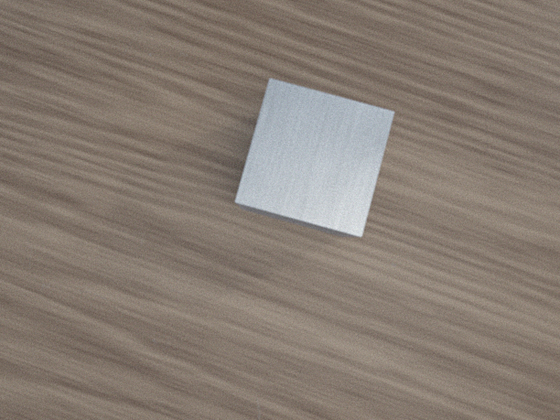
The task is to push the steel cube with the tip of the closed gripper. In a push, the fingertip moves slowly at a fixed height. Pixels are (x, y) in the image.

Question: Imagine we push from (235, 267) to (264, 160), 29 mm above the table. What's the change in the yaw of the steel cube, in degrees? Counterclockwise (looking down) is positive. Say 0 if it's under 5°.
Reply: -41

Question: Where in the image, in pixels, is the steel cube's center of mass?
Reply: (310, 165)

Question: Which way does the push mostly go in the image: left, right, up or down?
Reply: up
